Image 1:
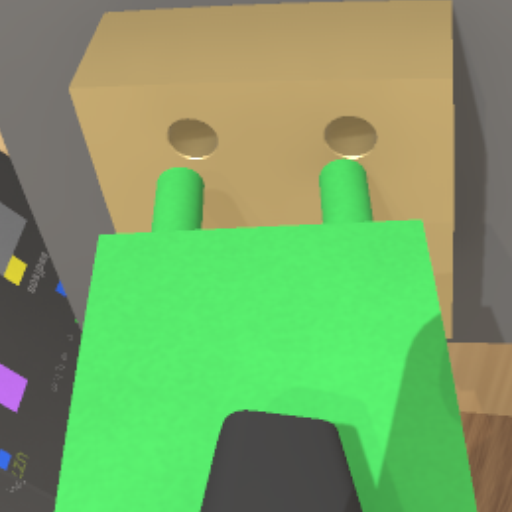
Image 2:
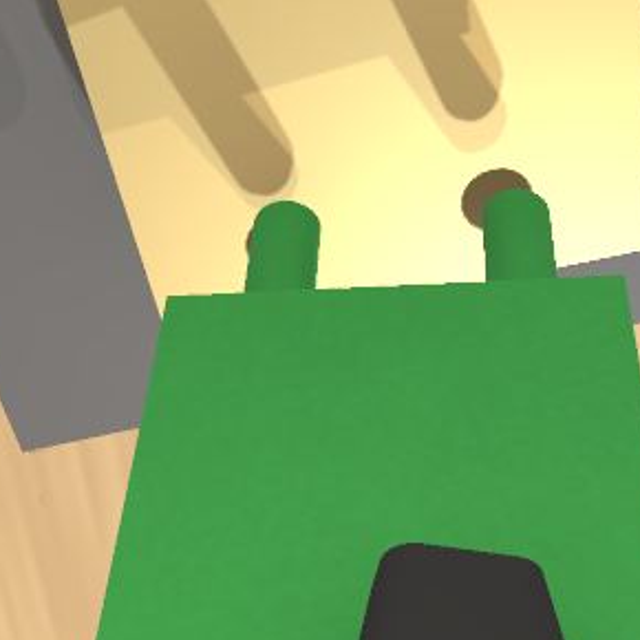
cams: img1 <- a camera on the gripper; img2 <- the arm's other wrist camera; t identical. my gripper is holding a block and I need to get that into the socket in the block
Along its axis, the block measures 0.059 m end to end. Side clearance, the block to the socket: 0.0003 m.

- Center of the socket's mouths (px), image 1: [270, 138]
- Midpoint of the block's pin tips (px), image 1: [261, 178]
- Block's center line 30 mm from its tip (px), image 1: [264, 376]
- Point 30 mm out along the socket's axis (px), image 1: [227, 341]
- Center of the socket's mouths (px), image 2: [390, 222]
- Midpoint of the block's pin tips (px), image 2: [401, 217]
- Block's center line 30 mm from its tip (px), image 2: [397, 495]
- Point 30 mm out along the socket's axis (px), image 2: [448, 454]
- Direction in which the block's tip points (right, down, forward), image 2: [0.00, -0.67, 0.74]
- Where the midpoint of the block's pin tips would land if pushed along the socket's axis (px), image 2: [394, 192]
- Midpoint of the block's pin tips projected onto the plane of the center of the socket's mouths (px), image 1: [266, 156]
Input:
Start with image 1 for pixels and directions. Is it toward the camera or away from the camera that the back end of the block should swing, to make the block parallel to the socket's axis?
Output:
Away
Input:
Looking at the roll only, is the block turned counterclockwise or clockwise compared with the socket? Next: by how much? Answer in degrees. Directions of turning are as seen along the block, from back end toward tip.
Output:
Clockwise, 4°
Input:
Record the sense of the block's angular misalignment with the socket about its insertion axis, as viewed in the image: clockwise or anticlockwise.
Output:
clockwise
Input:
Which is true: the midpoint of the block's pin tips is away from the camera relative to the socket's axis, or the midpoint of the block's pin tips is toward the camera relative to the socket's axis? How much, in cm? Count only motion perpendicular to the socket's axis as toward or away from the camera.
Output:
Away, 0.29 cm
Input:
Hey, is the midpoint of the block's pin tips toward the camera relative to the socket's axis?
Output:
No
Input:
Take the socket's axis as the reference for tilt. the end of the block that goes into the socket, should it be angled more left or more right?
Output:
right
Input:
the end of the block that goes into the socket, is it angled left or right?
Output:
left
